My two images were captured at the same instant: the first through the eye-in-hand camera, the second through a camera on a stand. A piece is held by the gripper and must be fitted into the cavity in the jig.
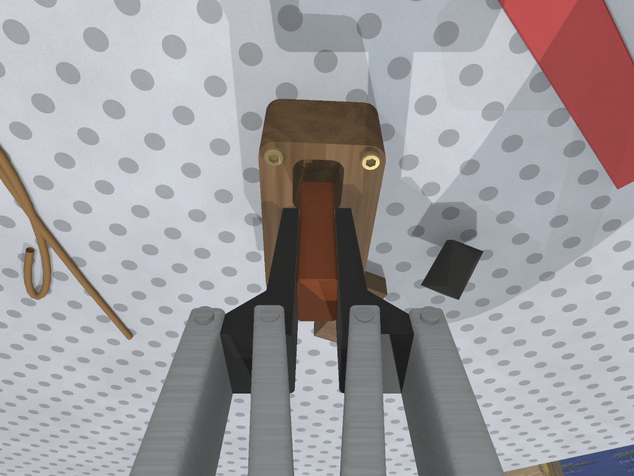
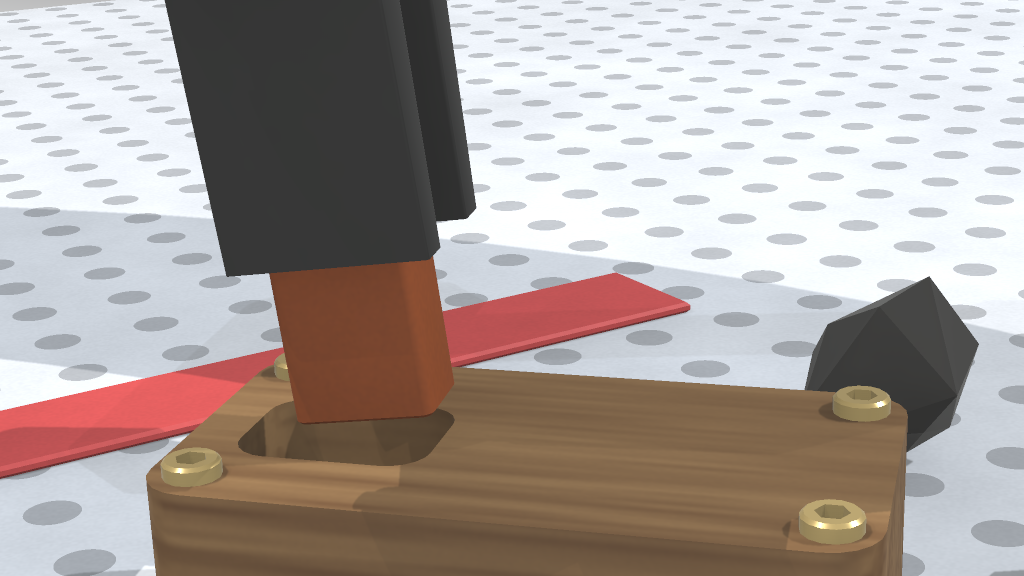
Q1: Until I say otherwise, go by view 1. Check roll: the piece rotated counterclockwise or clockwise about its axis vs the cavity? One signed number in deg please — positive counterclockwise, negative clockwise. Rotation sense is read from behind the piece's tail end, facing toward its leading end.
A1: +3
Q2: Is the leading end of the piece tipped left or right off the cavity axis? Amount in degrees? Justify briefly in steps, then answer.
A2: Leading end at (316, 201)
30 mm back along its center line: (316, 254)
If it were straight, that would be at (316, 263)
The difference has a component of 0.5 px right
At about 3.17 px/mm, that's 0.5 / 3.17 = 0.2 mm
Its tail end leans asin(0.2 / 30) = 0° that way
=> 0°
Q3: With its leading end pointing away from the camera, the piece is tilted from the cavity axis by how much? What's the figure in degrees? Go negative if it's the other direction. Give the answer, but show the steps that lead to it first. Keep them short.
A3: If it were straight, the piece would be seen about 40° from end-on
It's seen about 34° from end-on
Its tail end leans 40 - 34 = 6° towards the camera, so its leading end points away from the camera
=> +6
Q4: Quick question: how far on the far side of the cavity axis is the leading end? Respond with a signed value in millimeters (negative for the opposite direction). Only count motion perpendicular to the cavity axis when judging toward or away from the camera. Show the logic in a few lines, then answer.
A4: View 1: leading end at (316, 201), cavity at (317, 186)
View 2: leading end at (377, 404), cavity at (347, 430)
Let g be the gap along the axis, d the offset away from view 1's camera, and s the offset to the right in view 1
s ≈ -0.2 mm
In view 1 it looks 5.4 mm out along the axis: 0.62 g + 0.78 d = 5.4
In view 2 it looks 2.9 mm out along the axis: 0.93 g - 0.13 d + 0.36 s = 2.9
Solving: g = 3.7 mm, d = 3.9 mm
=> +3.9
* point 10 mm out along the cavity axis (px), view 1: (317, 204)
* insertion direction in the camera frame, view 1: [0.01, -0.71, 0.70]
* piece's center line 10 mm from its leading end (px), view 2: (362, 324)
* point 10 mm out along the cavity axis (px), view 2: (342, 352)
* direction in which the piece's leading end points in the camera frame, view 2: [0.15, 0.95, 0.28]
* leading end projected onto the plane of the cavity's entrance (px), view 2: (378, 433)
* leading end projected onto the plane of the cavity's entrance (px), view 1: (317, 195)
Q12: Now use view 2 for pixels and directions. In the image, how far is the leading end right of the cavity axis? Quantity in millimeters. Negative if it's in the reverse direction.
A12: +3.7
